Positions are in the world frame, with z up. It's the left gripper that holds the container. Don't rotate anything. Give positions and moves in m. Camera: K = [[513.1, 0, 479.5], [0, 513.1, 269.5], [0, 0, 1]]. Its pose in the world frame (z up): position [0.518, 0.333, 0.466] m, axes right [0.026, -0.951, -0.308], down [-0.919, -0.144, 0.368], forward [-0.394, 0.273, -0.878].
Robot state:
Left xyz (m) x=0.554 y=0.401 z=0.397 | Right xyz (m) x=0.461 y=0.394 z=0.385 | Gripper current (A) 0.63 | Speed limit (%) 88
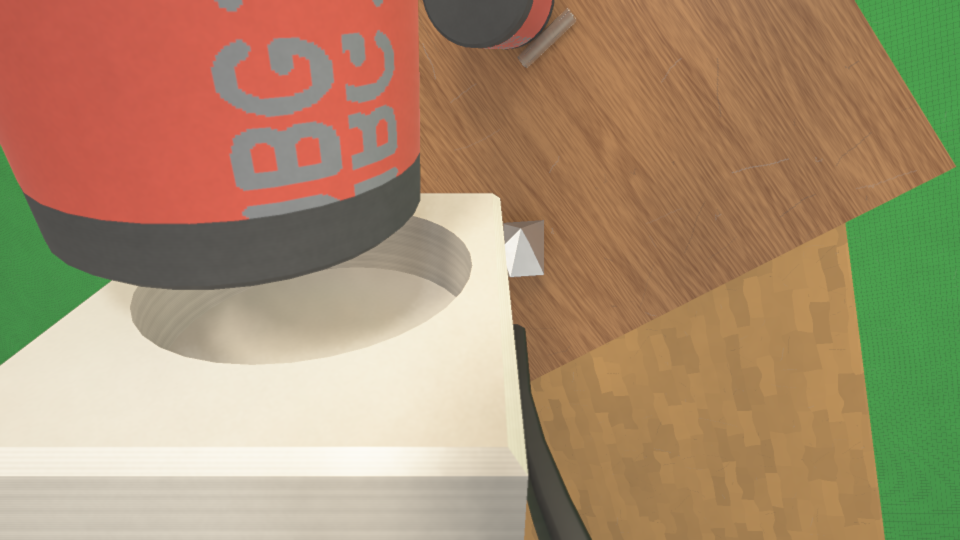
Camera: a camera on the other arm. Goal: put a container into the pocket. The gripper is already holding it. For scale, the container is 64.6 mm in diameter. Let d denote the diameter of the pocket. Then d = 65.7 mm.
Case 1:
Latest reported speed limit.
88%
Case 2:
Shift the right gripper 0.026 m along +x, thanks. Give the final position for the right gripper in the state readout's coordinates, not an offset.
x=0.487 y=0.394 z=0.385
